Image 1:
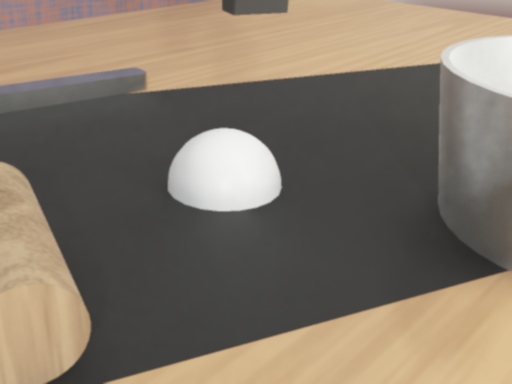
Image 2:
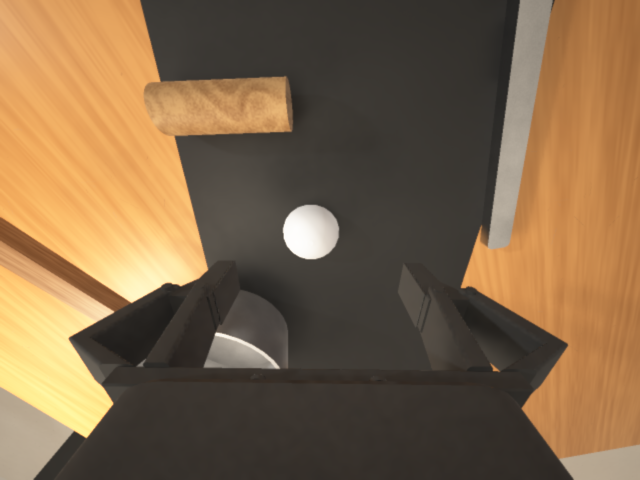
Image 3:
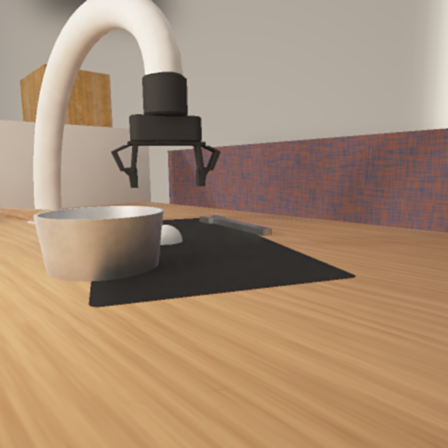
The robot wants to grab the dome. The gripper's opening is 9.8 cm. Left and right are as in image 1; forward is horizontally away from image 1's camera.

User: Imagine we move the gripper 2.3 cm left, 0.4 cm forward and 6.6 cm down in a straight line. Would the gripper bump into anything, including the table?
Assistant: No
